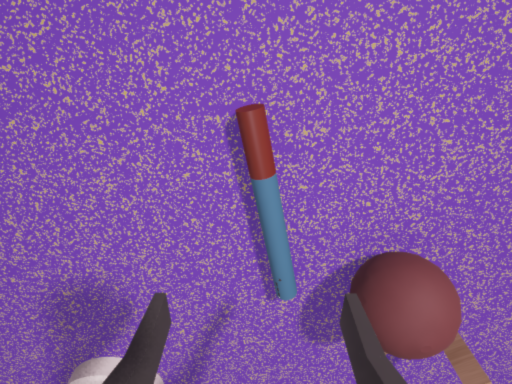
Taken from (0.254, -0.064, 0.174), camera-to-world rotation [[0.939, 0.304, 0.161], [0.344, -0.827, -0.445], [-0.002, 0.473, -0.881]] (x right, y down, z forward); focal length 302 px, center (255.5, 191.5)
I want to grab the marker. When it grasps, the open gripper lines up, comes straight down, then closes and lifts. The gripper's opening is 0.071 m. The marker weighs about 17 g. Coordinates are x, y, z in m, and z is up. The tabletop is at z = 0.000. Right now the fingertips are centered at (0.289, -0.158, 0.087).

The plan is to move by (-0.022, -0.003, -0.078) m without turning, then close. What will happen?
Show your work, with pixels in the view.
Open fingertips: (165, 202) and (277, 203)
Their height above the table: 0.009 m
Way in: a finger hits the marker at (277, 220).
Answer: A finger hits the marker on the way in.
